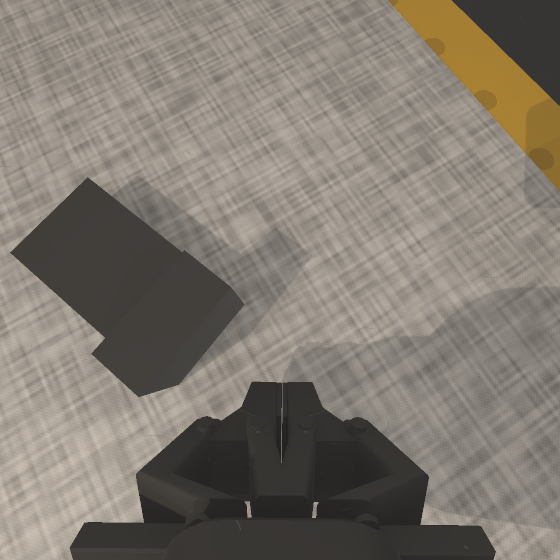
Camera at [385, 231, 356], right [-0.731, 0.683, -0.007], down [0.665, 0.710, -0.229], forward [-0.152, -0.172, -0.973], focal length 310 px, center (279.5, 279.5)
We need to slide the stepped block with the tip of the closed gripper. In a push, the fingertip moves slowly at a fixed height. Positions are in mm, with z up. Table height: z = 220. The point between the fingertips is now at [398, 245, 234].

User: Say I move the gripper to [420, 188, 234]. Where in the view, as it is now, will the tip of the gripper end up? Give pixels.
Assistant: [140, 335]

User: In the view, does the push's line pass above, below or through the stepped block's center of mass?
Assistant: Below it

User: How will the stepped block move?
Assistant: It slides, and turns clockwise by about 30° (seen from above).
